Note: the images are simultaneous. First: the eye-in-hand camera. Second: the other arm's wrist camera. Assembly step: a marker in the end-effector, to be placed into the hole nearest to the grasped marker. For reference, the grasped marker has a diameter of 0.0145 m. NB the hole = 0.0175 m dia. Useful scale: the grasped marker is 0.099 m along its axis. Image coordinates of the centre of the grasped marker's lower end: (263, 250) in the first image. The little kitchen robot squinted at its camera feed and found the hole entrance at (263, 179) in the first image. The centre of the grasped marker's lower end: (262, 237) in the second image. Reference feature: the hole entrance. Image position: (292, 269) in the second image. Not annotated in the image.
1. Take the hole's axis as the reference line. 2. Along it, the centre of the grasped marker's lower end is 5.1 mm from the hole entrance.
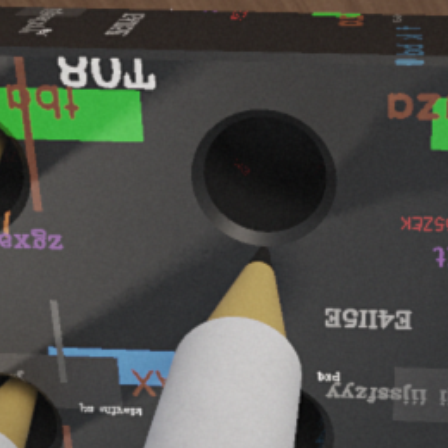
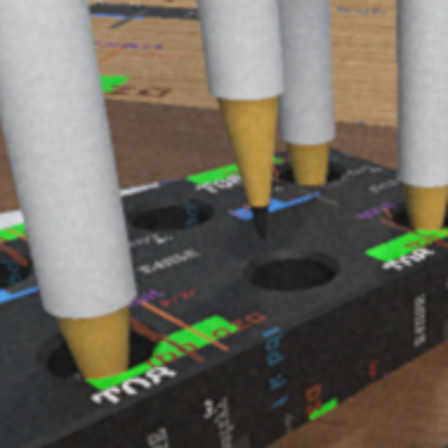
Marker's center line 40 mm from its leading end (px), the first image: (229, 409)
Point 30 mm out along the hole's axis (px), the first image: (233, 274)
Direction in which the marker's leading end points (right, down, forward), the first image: [0.03, -0.45, 0.89]
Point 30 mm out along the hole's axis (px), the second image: (282, 135)
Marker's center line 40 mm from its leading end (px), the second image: (243, 52)
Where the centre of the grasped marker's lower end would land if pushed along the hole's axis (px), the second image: (264, 257)
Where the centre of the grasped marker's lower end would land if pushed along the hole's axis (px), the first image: (267, 235)
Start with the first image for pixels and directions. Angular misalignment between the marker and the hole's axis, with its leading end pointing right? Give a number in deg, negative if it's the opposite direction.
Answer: -1
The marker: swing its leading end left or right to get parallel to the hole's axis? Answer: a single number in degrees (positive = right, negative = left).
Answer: +1
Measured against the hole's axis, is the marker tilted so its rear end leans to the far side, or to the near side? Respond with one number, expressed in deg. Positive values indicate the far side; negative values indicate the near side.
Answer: -1
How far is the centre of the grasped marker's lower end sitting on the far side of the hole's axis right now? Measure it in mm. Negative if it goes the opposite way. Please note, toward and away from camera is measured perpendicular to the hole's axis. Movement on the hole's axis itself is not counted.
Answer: +8
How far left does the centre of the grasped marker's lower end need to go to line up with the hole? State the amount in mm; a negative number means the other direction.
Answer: +3
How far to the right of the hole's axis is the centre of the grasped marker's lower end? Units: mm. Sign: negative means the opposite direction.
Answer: +3
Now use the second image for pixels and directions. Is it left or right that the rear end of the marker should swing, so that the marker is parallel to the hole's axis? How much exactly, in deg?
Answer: Right, 1°
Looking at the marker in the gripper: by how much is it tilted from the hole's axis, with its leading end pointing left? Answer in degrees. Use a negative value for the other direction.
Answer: -1
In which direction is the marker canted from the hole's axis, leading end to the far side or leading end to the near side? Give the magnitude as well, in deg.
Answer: Far side, 1°
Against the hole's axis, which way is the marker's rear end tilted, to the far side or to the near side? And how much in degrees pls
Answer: Near side, 1°
